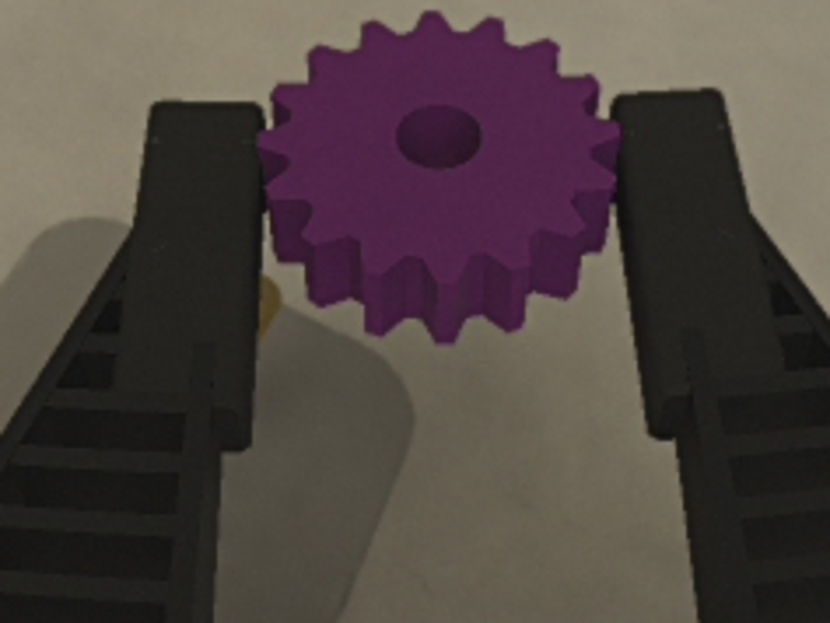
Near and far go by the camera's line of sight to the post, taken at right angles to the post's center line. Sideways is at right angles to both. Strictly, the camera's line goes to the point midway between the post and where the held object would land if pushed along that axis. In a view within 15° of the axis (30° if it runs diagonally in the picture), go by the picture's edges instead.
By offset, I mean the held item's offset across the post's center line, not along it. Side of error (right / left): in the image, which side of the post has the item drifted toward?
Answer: Right
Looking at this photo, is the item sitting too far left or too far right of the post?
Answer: It's sitting too far right.
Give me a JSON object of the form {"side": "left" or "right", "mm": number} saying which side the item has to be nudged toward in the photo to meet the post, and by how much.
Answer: {"side": "left", "mm": 9}
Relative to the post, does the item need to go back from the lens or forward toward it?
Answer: Back from the lens, 5 mm.
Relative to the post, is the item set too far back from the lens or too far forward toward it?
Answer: Too far forward toward the lens, 5 mm.
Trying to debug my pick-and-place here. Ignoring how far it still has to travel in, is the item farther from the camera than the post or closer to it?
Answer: Closer
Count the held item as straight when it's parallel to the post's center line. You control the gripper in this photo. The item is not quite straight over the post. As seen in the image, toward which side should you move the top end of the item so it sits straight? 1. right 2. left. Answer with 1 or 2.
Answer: 1
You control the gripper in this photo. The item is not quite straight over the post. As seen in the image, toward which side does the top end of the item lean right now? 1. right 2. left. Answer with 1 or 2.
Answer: 2
